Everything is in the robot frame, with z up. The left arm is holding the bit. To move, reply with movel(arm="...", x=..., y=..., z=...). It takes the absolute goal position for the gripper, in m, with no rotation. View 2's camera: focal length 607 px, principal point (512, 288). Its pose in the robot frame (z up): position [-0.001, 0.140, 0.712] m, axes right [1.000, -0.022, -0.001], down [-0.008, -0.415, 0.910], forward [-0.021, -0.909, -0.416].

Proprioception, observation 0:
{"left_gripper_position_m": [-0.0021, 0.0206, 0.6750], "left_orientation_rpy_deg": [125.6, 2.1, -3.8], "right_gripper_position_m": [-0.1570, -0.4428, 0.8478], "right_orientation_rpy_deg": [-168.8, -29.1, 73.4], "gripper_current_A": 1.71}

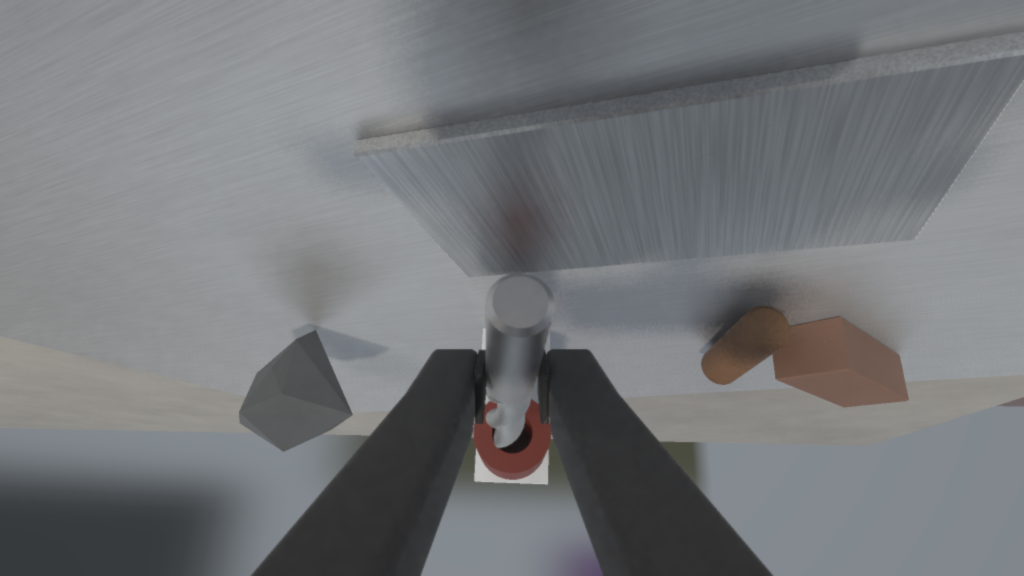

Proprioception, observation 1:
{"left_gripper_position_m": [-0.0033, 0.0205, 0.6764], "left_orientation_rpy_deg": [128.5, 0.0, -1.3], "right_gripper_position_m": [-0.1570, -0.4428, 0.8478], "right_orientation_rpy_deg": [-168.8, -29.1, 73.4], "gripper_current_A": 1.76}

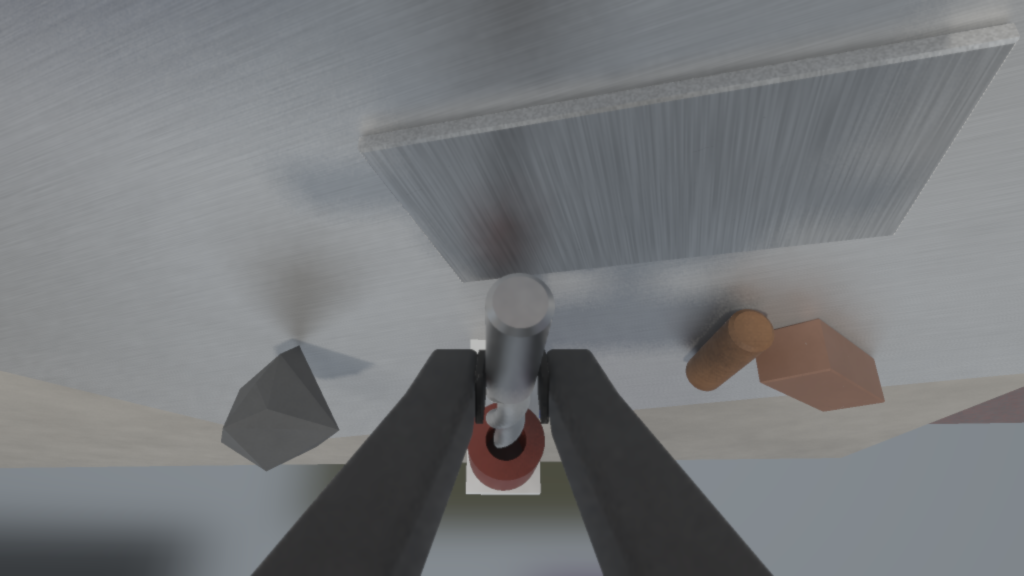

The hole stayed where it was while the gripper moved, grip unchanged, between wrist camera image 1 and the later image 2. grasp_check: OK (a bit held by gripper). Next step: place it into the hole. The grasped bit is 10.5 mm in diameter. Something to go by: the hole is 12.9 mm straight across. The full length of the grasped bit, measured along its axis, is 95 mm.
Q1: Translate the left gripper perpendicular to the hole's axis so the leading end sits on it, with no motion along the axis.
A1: movel(arm="left", x=-0.0022, y=0.0204, z=0.6764)
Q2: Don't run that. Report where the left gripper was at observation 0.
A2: [-0.0021, 0.0206, 0.6750]
